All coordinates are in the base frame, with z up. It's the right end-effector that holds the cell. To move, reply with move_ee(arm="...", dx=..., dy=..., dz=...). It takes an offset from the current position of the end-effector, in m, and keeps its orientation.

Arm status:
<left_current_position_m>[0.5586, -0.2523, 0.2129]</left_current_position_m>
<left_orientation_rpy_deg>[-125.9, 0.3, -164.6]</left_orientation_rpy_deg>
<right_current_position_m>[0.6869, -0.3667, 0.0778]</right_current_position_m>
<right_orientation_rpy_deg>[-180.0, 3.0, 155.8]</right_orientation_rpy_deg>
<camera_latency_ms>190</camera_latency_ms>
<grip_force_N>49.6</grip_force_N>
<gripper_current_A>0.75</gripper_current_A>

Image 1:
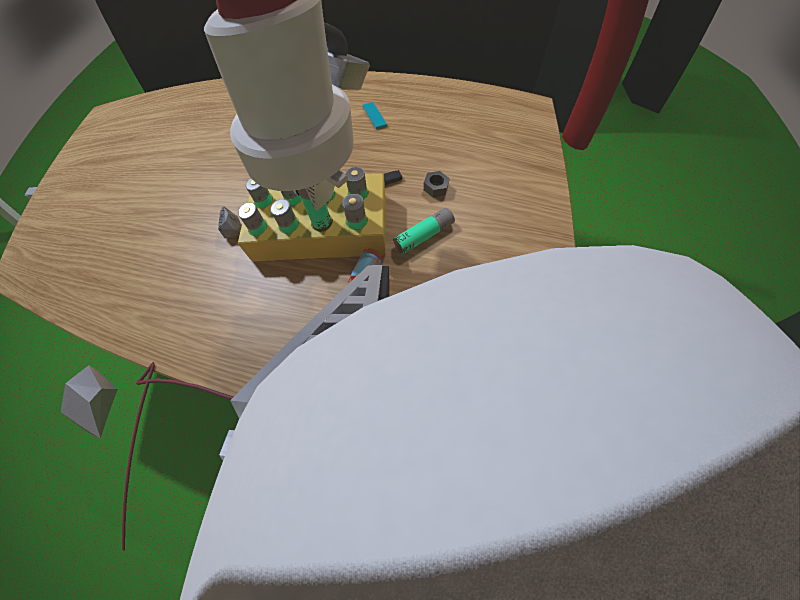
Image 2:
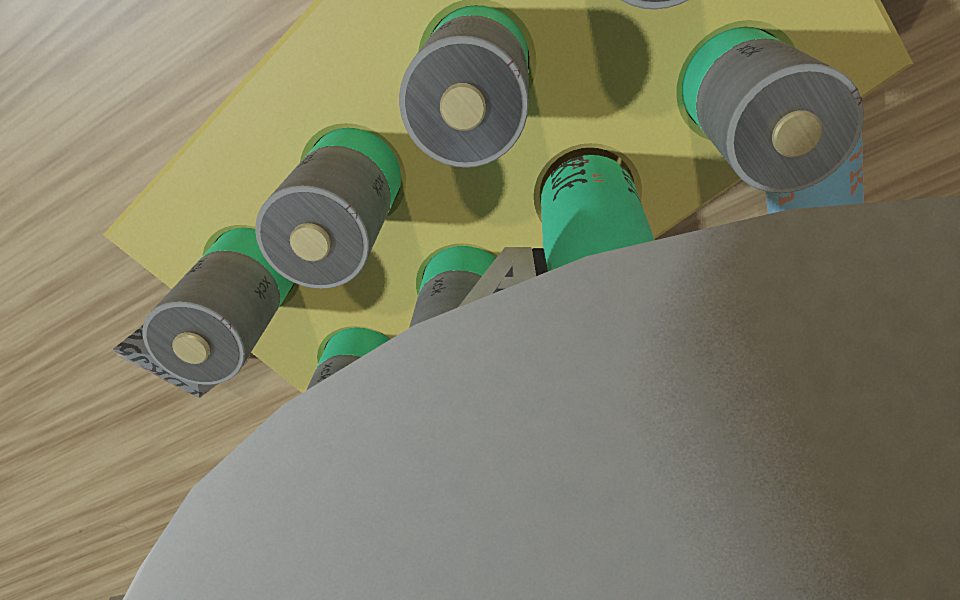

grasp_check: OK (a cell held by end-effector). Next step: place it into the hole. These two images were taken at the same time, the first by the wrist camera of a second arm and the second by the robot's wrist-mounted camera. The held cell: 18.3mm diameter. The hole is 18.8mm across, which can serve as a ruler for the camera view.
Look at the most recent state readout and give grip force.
49.6 N
